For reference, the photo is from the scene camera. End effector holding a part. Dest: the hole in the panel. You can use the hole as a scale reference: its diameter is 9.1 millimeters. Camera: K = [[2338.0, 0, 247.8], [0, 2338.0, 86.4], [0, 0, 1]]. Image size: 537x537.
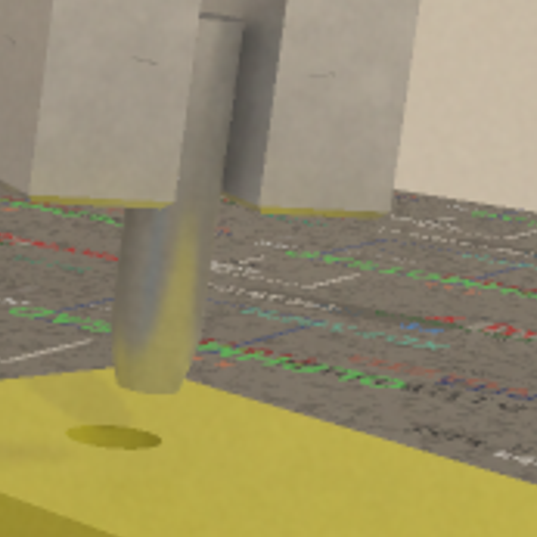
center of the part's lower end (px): (148, 386)
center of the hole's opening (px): (113, 437)
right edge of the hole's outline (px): (162, 441)
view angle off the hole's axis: 77°
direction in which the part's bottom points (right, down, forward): [-0.13, 0.99, 0.10]
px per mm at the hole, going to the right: 10.7
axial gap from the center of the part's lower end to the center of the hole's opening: 6.3 mm
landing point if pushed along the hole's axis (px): (141, 453)
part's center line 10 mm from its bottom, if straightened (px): (158, 278)

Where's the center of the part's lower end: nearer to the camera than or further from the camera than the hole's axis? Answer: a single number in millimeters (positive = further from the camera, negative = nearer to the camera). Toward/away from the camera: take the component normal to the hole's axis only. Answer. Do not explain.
-5.5

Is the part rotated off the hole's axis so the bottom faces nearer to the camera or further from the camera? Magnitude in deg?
1° further

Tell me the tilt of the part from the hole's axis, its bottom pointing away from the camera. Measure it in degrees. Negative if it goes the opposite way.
1

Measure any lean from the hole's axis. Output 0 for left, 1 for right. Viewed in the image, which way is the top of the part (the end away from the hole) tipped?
1

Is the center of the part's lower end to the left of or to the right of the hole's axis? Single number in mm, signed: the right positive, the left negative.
2.7

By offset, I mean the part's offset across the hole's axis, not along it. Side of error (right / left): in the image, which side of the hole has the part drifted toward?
Right
